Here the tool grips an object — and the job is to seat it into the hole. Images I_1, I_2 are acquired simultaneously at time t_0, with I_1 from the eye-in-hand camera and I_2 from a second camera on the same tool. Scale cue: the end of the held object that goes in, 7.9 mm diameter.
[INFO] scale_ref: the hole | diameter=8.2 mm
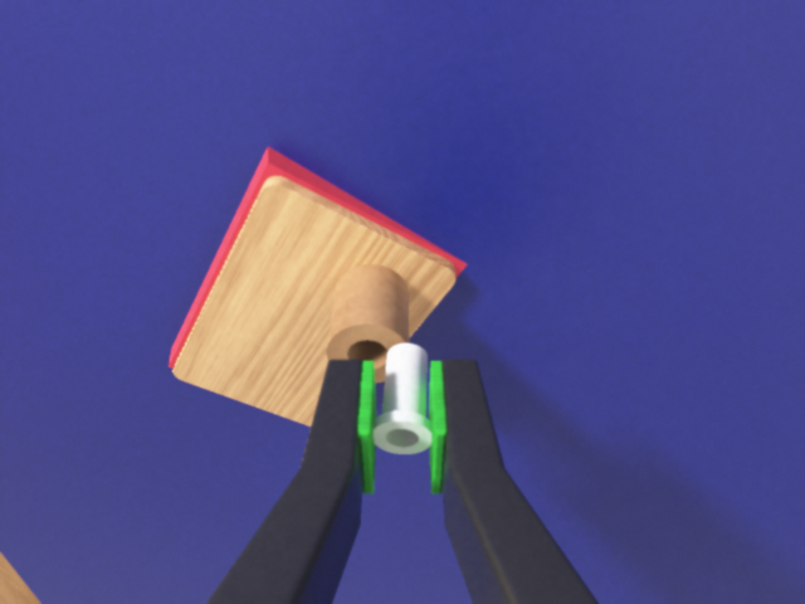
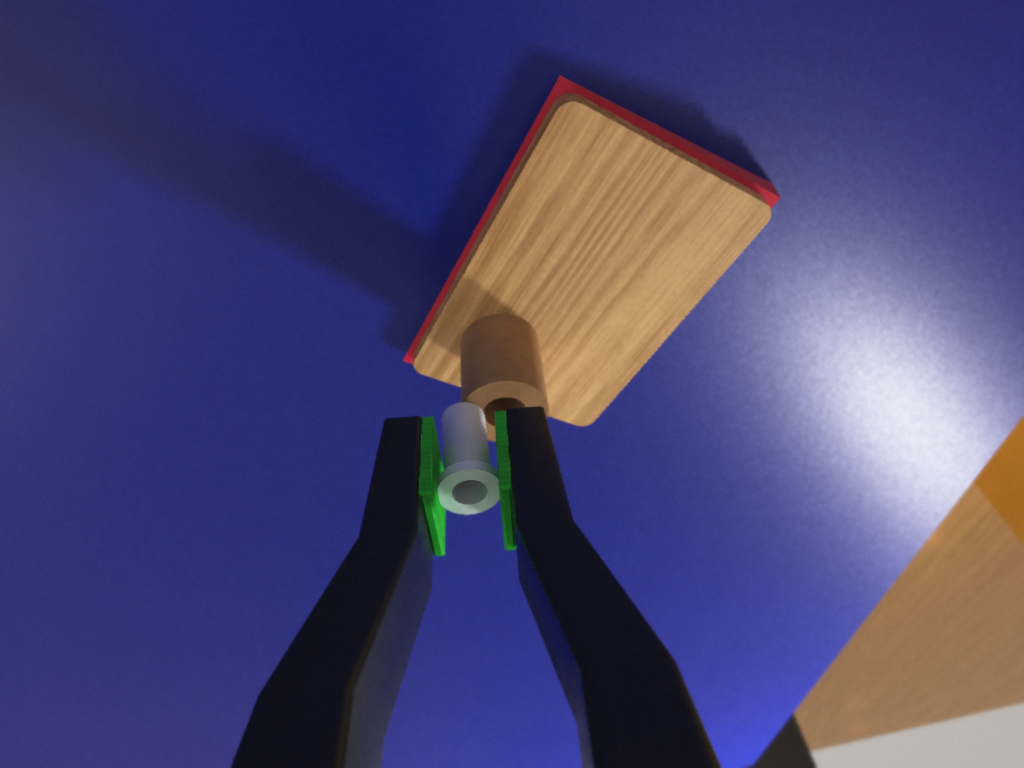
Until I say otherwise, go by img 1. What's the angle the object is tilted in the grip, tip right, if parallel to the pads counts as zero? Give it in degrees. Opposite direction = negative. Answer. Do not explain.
3
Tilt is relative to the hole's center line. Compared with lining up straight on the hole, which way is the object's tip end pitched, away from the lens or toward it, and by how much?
Toward the lens, 6°
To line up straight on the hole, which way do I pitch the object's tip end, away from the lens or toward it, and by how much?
Away from the lens, 6°
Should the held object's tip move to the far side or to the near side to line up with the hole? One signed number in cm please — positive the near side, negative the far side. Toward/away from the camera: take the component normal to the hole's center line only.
-0.04
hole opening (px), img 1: x=368, y=355
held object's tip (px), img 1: x=407, y=356
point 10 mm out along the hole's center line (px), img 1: x=365, y=393
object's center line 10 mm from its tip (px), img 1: x=404, y=398
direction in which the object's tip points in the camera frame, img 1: [0.06, -0.70, 0.71]
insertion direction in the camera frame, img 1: [0.00, -0.63, 0.77]
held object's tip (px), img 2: x=463, y=418
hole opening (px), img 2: x=505, y=412
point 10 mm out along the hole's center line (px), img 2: x=508, y=454
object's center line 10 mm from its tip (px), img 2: x=466, y=456
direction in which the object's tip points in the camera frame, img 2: [-0.12, -0.61, 0.78]
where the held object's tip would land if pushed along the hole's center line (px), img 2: x=463, y=416
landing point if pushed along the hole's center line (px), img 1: x=407, y=354
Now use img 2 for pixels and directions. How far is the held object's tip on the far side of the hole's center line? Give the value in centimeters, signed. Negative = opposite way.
0.04
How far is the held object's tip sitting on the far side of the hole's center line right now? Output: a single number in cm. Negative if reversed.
0.04
